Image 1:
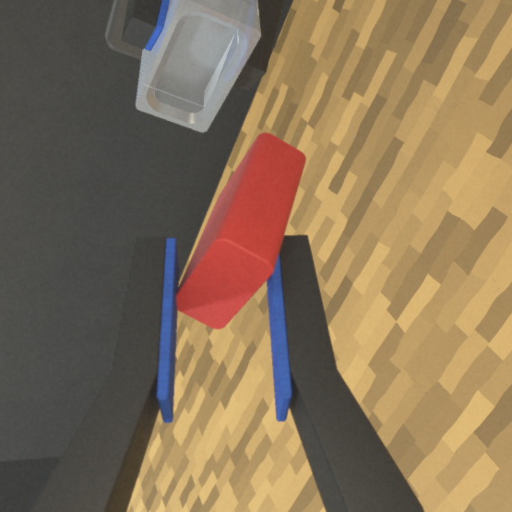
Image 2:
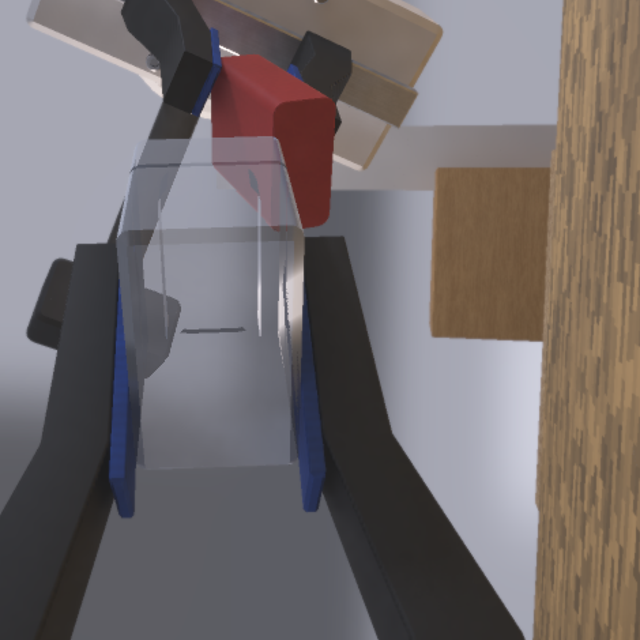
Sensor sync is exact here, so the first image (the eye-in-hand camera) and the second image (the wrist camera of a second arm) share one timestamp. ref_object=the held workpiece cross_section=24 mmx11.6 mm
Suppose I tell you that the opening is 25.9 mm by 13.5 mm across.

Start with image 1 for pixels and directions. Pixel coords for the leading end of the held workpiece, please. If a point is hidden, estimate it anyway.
(259, 180)
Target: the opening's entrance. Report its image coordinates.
(194, 72)
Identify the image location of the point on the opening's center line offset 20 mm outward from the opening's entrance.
(193, 127)
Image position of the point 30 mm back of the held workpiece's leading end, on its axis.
(224, 275)
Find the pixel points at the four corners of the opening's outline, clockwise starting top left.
(189, 15), (244, 38), (198, 120), (150, 103)
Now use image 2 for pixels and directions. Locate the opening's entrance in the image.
(210, 245)
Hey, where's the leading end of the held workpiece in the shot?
(302, 167)
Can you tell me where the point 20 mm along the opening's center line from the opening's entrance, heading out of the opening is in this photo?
(208, 193)
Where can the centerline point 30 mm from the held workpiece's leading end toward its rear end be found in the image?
(243, 118)
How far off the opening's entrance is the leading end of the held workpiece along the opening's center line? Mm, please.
28.9 mm
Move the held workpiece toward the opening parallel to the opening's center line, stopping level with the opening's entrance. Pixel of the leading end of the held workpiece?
(324, 237)
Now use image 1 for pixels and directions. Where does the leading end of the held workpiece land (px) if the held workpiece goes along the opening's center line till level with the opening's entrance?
(254, 98)
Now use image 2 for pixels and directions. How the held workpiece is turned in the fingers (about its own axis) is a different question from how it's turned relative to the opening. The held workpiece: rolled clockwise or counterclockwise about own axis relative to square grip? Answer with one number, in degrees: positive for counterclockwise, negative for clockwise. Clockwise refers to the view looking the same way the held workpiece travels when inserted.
-26
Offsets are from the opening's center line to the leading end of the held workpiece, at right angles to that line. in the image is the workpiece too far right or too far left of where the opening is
too far right
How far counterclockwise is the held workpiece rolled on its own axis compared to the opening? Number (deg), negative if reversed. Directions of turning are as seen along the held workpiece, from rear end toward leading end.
1
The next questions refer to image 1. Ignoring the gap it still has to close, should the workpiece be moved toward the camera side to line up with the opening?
Yes
